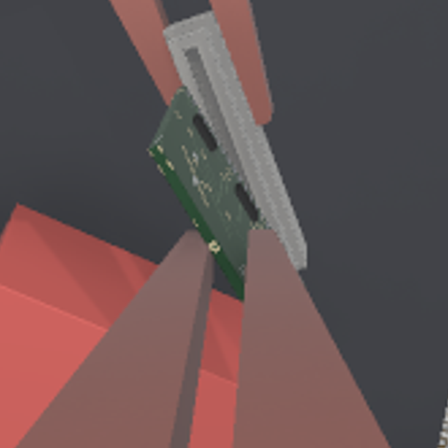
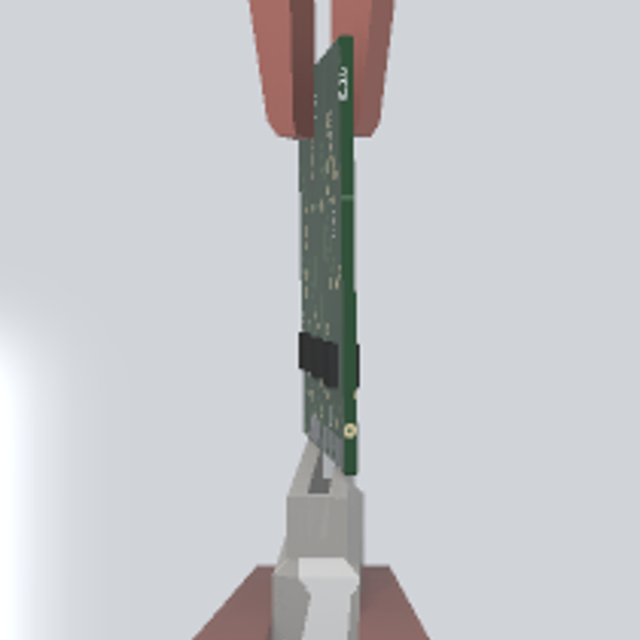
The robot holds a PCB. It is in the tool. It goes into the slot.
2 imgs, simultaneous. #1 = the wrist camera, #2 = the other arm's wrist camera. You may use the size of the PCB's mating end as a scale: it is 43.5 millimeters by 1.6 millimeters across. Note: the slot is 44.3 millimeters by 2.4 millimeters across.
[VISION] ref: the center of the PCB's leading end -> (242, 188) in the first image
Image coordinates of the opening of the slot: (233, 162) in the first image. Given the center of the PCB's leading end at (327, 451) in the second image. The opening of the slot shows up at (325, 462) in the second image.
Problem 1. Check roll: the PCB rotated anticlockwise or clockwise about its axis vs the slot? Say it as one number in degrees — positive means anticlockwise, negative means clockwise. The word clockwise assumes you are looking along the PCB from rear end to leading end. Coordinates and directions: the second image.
10

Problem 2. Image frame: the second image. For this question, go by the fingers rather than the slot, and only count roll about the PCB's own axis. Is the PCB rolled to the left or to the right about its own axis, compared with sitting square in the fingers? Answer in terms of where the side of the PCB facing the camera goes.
Right

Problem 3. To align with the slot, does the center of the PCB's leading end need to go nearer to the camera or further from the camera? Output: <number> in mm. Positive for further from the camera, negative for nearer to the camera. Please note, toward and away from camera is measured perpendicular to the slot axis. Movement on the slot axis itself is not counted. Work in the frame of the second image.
-5.0

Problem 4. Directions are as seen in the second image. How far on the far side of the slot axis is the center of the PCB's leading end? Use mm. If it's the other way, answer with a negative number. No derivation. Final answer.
5.0

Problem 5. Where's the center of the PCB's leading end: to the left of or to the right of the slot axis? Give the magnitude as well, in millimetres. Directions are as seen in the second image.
0.3 mm right
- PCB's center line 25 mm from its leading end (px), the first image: (238, 227)
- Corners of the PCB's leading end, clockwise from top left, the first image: (178, 89), (186, 85), (304, 284), (297, 288)
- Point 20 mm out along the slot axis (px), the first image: (226, 188)
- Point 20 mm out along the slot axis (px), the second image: (326, 309)
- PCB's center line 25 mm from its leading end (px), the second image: (324, 264)
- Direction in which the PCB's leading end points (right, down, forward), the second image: [0.01, 0.99, 0.14]
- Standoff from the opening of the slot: 0.7 mm
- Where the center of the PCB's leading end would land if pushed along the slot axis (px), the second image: (327, 456)
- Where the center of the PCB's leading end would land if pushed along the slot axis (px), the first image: (242, 187)
